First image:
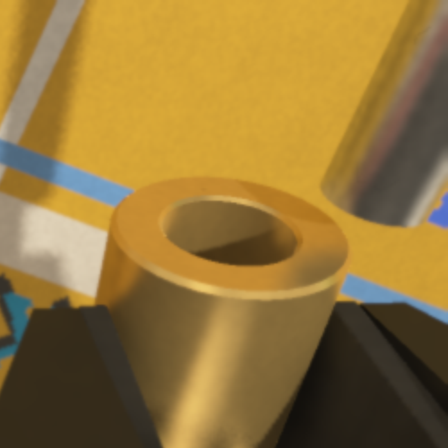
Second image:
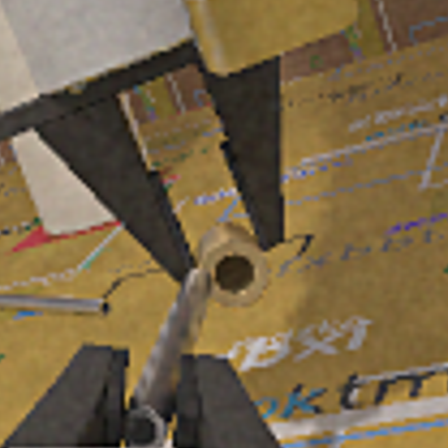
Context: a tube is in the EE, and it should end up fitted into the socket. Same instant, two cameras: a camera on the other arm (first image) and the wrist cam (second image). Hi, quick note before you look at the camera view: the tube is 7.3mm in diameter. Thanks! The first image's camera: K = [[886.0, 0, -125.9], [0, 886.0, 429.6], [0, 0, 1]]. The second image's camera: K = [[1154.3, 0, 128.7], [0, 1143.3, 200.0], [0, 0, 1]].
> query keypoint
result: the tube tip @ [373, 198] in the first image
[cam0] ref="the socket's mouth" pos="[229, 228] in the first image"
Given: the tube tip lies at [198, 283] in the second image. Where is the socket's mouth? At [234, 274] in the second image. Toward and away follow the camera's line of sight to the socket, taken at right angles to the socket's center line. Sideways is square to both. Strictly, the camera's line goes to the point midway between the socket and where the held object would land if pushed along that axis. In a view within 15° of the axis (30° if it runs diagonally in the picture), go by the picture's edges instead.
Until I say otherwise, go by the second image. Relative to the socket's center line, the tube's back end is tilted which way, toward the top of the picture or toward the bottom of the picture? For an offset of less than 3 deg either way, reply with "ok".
ok
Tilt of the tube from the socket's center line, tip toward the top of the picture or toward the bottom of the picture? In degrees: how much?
Up, 1 deg
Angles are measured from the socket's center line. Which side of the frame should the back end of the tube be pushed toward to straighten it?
Right
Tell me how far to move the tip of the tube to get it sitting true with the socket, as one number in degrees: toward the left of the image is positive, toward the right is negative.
6°
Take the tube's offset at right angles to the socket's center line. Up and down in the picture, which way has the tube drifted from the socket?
Down
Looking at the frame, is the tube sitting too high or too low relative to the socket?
Too low
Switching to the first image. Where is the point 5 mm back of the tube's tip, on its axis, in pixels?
[410, 130]
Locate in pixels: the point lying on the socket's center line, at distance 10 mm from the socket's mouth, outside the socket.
[270, 92]
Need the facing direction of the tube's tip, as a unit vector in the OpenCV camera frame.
[-0.09, 0.71, 0.70]
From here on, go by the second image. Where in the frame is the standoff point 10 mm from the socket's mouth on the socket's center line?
[237, 282]
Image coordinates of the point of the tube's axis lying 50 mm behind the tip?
[179, 334]
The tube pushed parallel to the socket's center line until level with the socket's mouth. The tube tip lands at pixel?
[198, 281]
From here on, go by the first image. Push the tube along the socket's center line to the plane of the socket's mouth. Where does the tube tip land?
[357, 239]
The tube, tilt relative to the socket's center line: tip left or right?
Left
